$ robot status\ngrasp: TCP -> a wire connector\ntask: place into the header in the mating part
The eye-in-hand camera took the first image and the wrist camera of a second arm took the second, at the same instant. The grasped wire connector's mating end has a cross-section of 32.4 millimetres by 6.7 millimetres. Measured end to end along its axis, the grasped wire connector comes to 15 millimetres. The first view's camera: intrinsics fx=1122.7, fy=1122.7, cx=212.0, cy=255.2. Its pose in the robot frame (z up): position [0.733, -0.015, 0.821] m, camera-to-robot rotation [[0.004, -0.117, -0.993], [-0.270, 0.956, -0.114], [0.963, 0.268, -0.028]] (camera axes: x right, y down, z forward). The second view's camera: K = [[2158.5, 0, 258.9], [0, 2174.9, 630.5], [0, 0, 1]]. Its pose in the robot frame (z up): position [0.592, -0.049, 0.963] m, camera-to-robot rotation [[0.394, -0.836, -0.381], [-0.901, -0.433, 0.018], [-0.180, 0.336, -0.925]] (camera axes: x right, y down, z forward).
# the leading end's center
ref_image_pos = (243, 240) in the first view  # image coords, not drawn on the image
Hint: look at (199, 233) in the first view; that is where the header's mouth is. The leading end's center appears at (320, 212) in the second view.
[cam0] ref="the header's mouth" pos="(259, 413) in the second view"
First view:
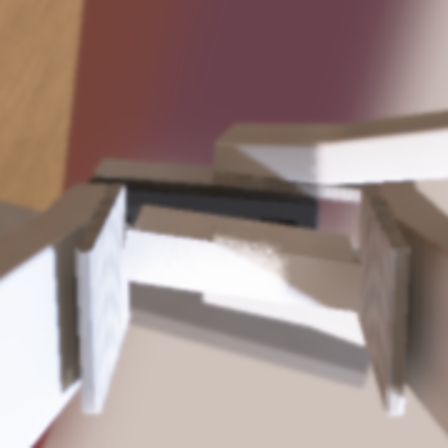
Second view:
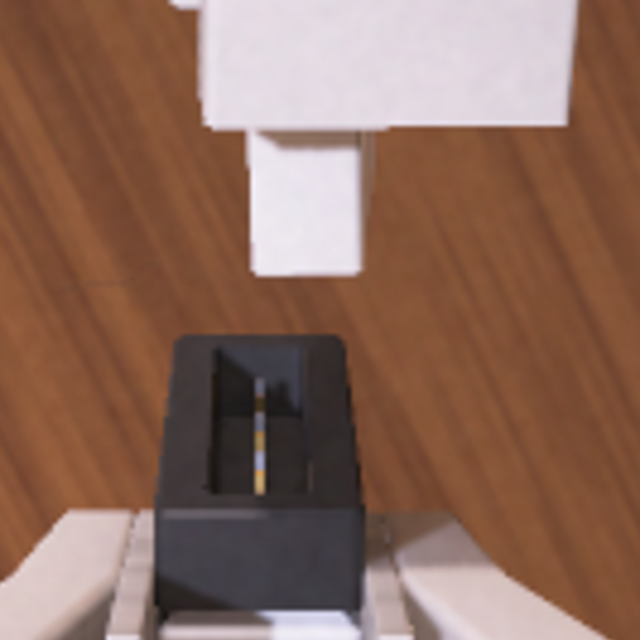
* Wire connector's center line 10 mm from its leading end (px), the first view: (243, 260)
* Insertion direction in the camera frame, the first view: [0.03, -0.28, 0.96]
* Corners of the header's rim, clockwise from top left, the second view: (214, 346), (304, 346), (313, 493), (205, 493)
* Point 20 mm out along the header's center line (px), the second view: (259, 135)
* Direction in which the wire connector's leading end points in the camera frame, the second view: [0.03, 0.91, 0.41]
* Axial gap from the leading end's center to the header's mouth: 16.4 mm
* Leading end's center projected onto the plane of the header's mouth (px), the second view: (317, 446)
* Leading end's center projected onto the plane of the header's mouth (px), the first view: (243, 213)
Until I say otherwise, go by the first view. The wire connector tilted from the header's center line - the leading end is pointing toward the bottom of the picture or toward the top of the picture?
Up
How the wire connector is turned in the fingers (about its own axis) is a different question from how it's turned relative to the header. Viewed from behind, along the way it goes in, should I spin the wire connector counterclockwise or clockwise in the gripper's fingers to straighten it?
counterclockwise
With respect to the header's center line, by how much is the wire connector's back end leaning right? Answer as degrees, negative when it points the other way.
0
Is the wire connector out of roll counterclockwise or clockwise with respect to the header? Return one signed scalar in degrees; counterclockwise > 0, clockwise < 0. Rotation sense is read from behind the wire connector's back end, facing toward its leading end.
-4
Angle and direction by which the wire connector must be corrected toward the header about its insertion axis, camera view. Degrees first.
4° counterclockwise
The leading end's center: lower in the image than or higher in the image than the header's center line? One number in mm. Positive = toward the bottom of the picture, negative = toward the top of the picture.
-3.5
